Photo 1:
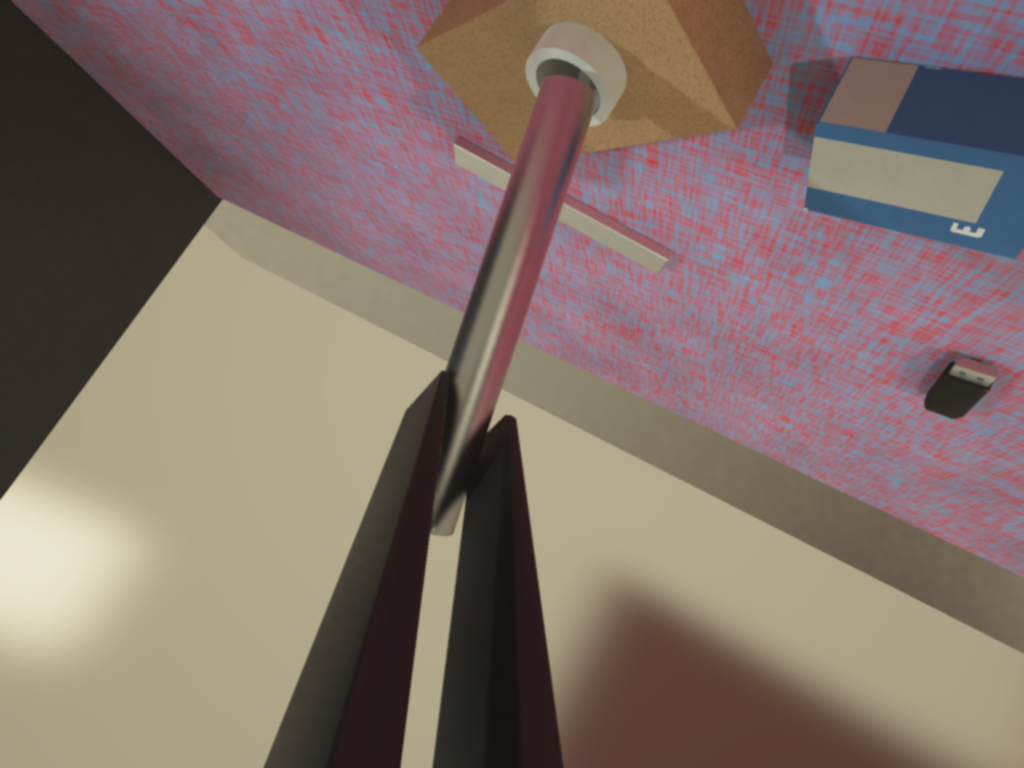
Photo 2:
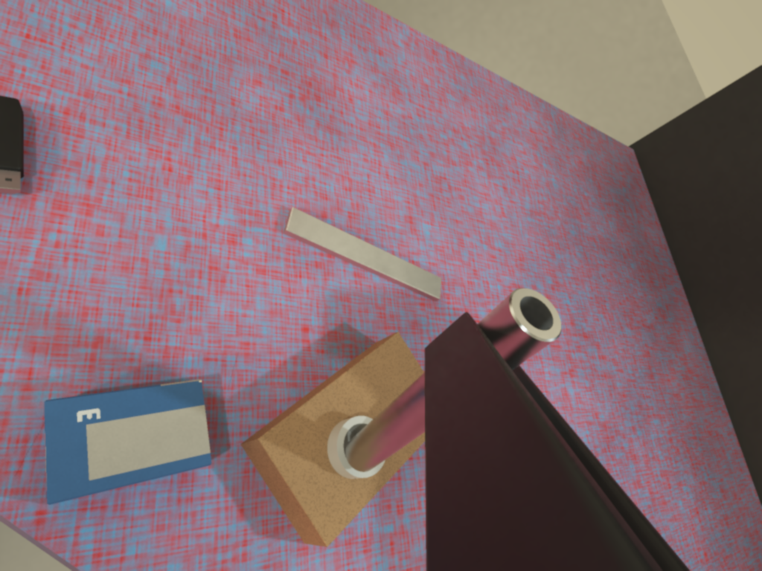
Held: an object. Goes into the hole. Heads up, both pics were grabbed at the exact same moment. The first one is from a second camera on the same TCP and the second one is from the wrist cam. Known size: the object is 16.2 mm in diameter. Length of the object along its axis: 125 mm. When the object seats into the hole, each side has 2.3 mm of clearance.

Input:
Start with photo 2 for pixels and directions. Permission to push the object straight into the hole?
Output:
Not yet. Tilt the object's rear end 12.6 degrees down in the image and 7.8 degrees farther from the camera, pivoting on its leading end. Move the object 3 mm up in the image and 3 mm farther from the camera. Then push it straight in.
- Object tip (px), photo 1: (569,93)
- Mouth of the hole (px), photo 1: (567,89)
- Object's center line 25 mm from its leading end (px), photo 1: (540,178)
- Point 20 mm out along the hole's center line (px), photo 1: (533,144)
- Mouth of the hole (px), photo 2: (362,446)
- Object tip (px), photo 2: (362,453)
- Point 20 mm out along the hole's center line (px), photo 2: (386,441)
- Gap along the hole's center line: 4 mm
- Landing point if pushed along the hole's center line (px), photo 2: (358,454)
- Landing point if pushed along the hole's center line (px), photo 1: (575,83)
